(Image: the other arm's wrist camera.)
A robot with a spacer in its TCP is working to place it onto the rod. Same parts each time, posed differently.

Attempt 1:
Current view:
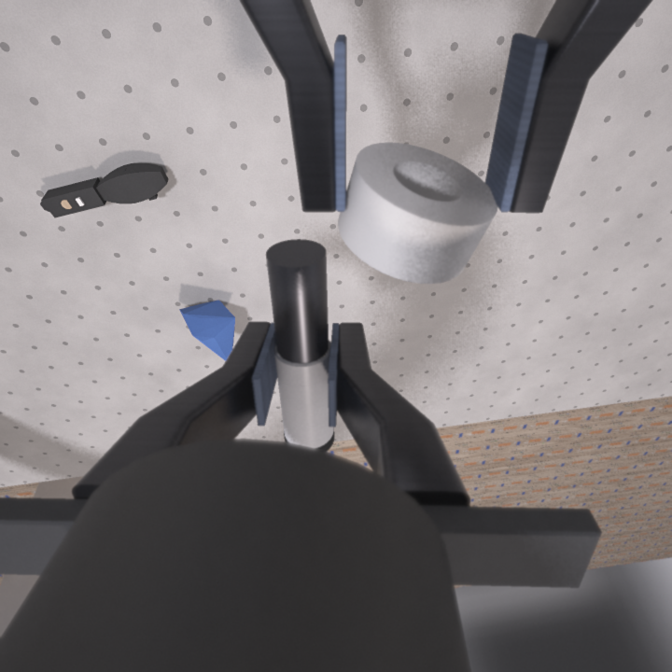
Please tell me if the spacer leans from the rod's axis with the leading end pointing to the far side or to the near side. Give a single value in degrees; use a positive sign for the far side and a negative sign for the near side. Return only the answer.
+9
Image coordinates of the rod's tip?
(296, 252)
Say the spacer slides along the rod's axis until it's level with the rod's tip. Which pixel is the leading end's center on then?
(401, 257)
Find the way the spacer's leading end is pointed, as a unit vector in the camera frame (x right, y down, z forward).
[-0.25, 0.65, 0.71]

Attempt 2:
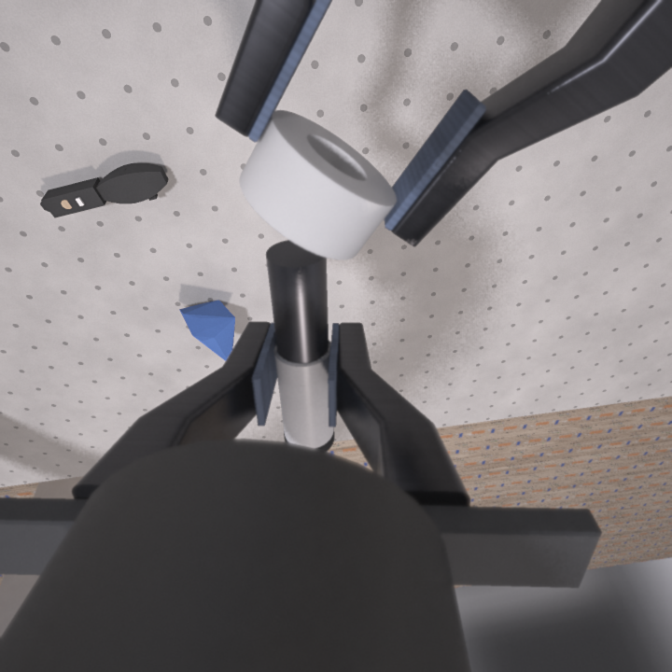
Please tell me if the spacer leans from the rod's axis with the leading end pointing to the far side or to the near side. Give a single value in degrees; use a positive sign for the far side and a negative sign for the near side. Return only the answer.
+5
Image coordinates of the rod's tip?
(296, 252)
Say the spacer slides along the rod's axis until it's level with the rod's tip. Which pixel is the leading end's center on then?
(304, 253)
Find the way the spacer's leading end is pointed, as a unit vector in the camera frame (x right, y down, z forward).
[-0.55, 0.65, 0.52]

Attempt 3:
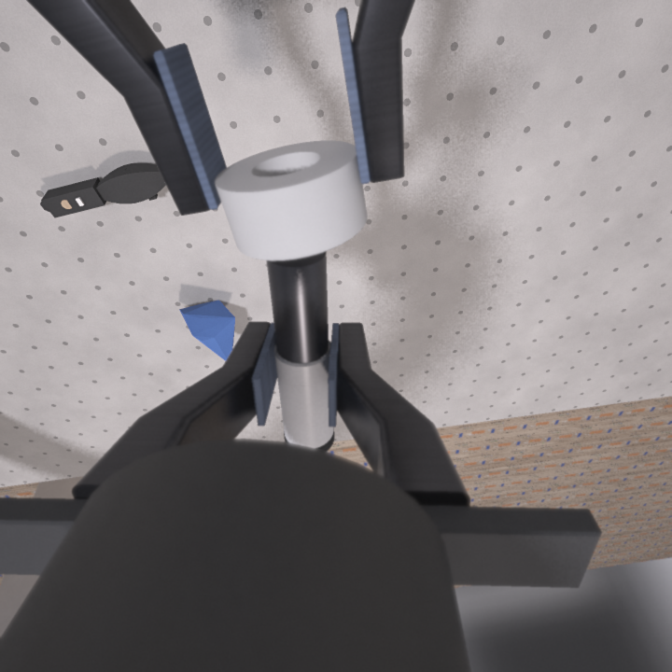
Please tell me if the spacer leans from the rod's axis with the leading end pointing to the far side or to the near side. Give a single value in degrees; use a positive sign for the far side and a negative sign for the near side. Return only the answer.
-2
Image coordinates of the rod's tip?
(296, 252)
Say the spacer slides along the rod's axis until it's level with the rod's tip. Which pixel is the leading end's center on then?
(303, 252)
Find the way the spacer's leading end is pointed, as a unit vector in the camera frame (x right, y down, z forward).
[0.18, 0.78, 0.60]

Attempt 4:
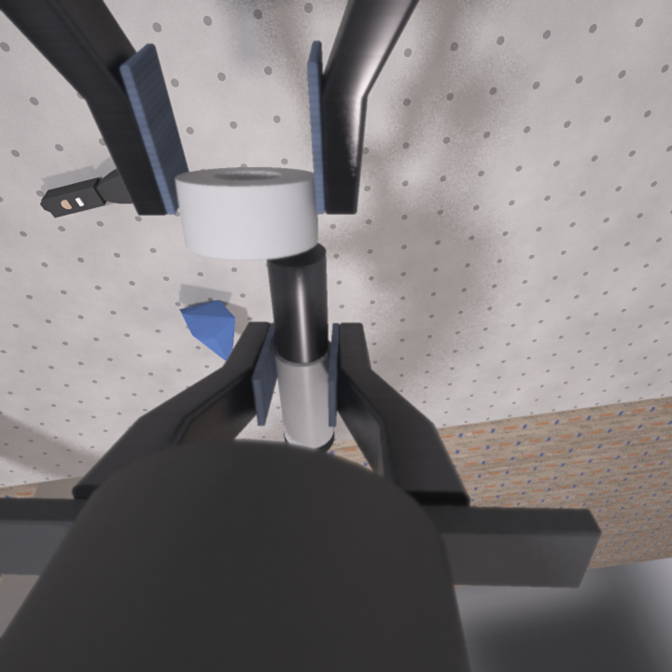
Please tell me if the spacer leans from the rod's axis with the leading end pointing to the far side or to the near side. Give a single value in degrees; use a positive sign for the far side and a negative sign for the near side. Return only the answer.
-10
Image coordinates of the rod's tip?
(296, 252)
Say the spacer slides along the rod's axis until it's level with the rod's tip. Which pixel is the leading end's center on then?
(254, 252)
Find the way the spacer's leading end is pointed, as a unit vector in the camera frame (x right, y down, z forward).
[-0.01, 0.89, 0.46]

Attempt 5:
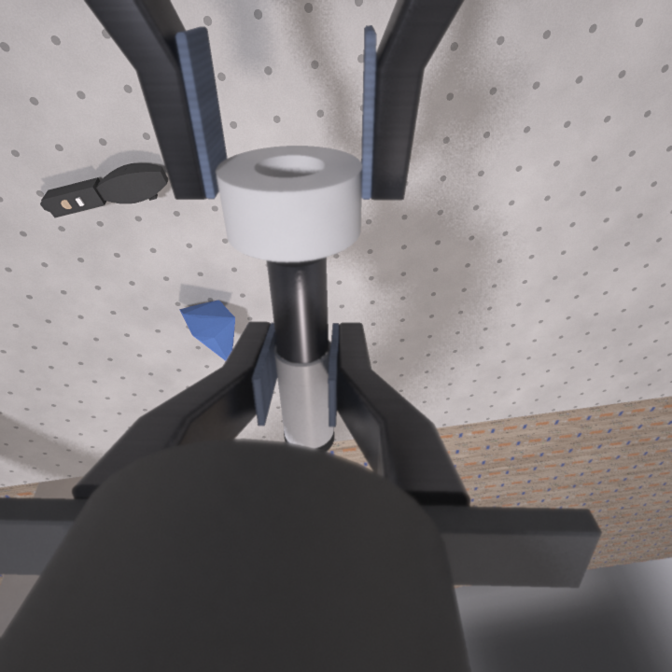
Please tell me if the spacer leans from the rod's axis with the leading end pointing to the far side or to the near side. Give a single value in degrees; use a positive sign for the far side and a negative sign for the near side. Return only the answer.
0
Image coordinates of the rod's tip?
(296, 252)
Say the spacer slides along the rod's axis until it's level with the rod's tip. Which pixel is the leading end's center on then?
(296, 252)
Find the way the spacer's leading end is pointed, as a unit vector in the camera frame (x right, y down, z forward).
[0.01, 0.79, 0.61]

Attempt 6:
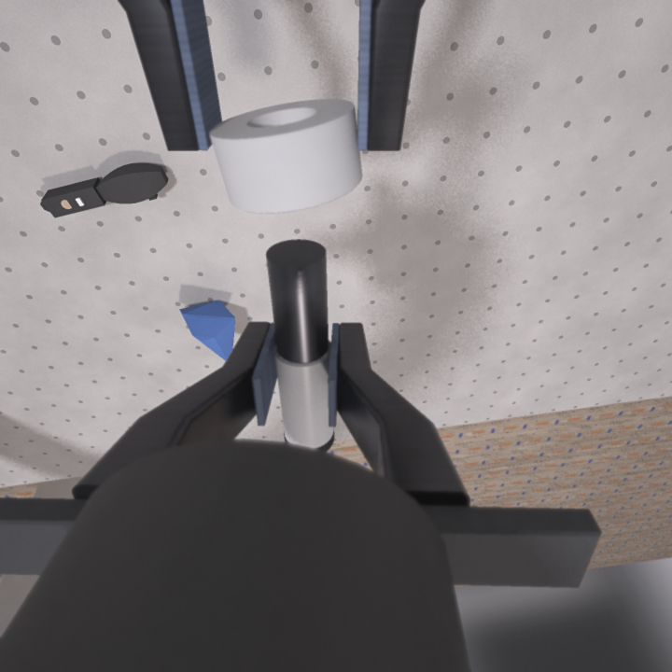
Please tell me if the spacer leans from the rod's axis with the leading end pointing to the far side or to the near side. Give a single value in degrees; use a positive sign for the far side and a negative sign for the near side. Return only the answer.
-1
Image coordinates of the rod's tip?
(296, 252)
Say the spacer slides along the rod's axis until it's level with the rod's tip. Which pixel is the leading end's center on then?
(299, 243)
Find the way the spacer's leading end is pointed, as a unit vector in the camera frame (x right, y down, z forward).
[0.15, 0.79, 0.60]

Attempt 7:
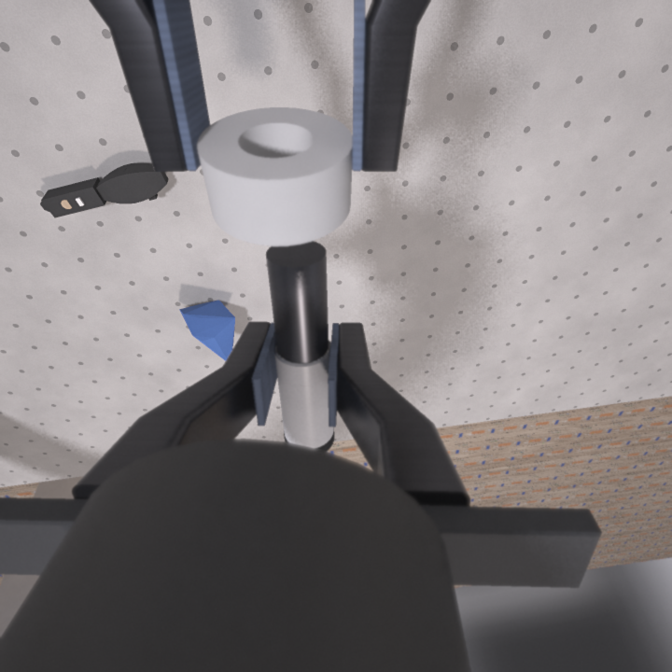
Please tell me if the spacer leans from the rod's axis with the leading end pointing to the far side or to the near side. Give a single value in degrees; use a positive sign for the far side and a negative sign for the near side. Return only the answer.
+11
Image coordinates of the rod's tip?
(296, 252)
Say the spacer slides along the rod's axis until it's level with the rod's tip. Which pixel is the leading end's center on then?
(286, 252)
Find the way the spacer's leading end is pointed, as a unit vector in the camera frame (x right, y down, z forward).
[-0.02, 0.66, 0.75]

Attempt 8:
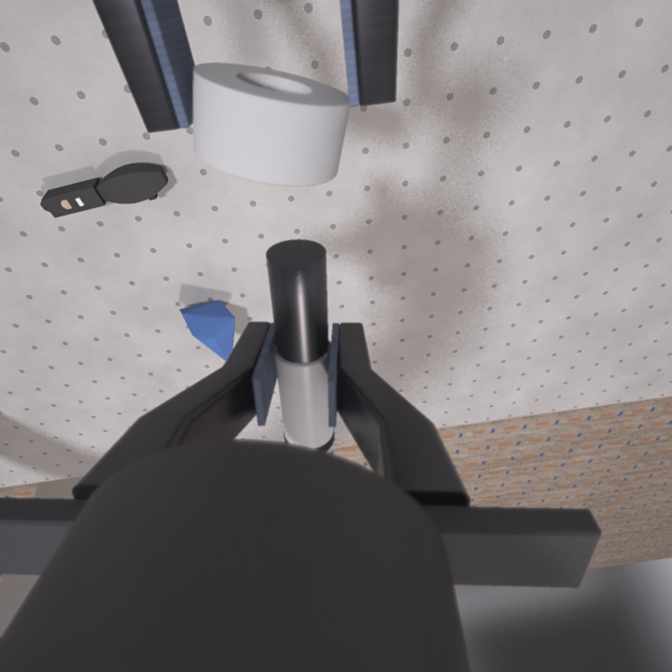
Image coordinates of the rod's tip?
(296, 252)
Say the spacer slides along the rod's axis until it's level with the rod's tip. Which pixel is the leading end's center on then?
(276, 247)
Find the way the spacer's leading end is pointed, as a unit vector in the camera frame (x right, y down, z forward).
[-0.20, 0.78, 0.60]
